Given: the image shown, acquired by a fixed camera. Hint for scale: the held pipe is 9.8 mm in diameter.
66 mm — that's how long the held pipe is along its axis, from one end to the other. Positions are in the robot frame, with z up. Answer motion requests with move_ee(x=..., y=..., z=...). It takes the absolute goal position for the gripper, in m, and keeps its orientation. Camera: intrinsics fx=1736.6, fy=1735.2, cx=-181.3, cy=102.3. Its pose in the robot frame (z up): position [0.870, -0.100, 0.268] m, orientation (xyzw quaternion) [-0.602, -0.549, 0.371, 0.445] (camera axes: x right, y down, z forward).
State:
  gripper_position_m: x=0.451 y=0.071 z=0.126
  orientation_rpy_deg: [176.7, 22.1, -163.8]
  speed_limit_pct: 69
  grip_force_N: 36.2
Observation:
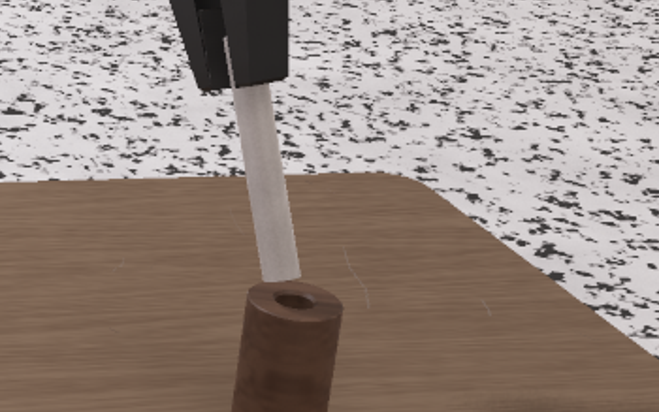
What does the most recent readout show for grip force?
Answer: 36.2 N
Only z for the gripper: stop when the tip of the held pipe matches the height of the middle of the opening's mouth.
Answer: move_ee(x=0.451, y=0.071, z=0.119)
